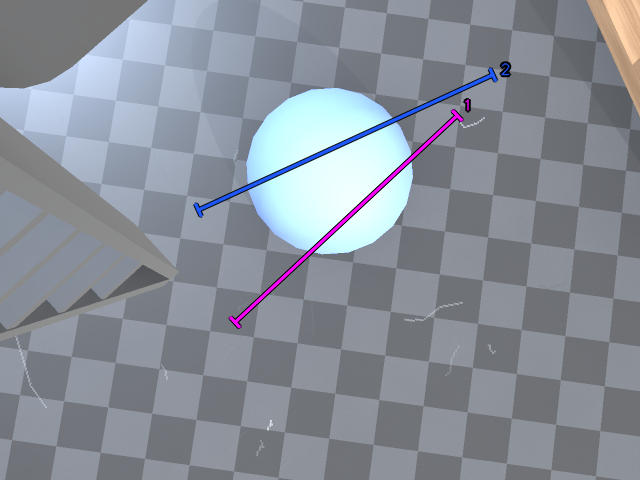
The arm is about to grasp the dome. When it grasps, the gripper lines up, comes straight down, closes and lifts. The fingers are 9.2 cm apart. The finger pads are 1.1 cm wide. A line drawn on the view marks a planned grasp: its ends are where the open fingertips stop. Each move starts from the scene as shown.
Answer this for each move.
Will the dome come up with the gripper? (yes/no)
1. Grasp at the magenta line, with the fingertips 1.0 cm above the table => no
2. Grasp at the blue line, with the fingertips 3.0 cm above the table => no
